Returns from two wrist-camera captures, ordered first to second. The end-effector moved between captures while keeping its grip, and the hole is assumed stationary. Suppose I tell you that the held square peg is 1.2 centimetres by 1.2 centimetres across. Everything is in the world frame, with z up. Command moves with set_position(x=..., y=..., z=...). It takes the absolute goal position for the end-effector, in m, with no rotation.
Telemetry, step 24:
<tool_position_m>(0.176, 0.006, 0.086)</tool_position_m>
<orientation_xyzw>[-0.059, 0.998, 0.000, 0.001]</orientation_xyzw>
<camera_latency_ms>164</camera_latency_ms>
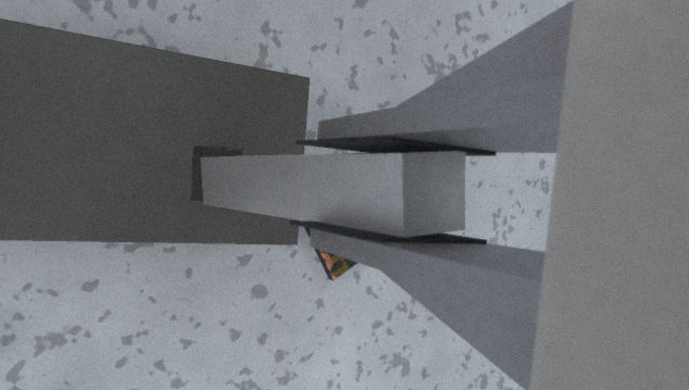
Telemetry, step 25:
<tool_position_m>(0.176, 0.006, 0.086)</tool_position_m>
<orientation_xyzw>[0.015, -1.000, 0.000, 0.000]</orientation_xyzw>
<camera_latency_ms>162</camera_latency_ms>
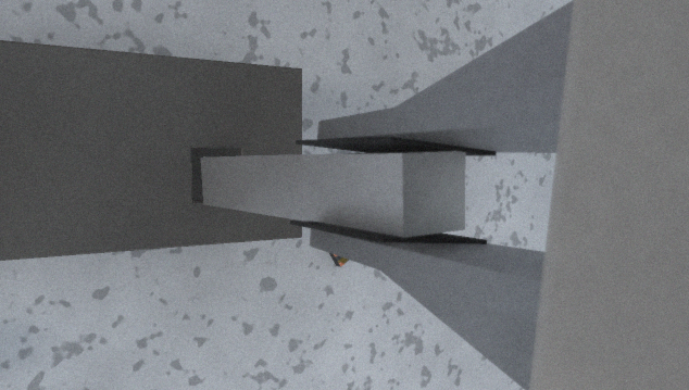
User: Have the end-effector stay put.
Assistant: set_position(x=0.176, y=0.006, z=0.086)
